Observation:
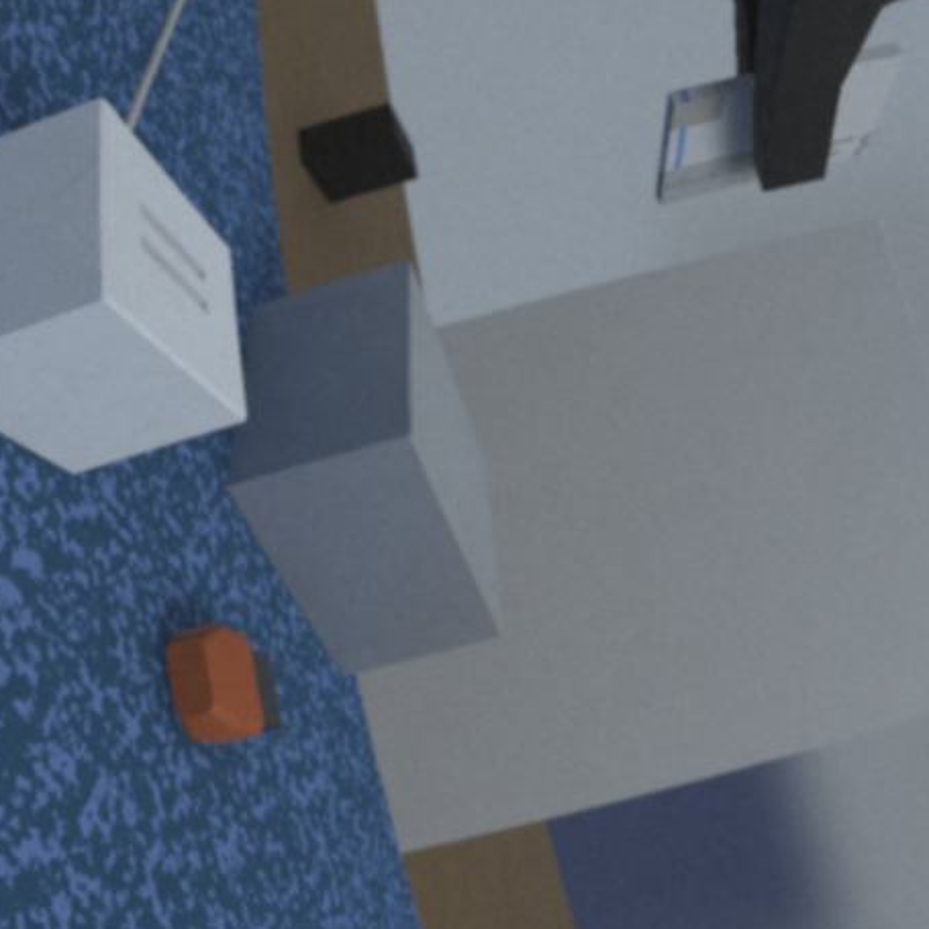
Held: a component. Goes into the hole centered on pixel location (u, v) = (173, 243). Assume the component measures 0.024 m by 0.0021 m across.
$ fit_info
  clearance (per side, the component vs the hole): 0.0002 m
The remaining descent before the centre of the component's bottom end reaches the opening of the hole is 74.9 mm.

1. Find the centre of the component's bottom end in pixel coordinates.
(663, 152)
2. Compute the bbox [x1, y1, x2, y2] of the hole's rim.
[139, 199, 205, 283]
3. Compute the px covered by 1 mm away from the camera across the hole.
2.2
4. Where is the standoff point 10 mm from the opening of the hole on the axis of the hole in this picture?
(231, 224)
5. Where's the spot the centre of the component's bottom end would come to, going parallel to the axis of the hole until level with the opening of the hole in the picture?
(135, 304)
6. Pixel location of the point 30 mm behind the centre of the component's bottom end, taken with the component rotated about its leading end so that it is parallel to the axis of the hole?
(881, 104)
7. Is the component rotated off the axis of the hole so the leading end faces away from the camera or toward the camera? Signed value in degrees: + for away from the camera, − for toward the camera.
-10.0
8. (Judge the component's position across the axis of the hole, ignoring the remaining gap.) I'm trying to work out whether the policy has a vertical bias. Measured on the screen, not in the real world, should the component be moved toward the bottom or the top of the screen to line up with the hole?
Top
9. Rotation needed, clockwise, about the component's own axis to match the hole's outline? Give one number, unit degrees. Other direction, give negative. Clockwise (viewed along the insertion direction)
0.0
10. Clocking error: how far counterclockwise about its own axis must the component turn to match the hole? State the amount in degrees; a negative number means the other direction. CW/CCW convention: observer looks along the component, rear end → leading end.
0.0
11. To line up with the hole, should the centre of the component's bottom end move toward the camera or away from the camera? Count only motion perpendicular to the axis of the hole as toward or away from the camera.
away
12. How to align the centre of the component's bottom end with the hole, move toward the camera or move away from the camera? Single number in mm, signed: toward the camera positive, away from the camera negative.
-22.1
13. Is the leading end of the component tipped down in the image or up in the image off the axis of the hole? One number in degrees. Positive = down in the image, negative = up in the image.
0.9
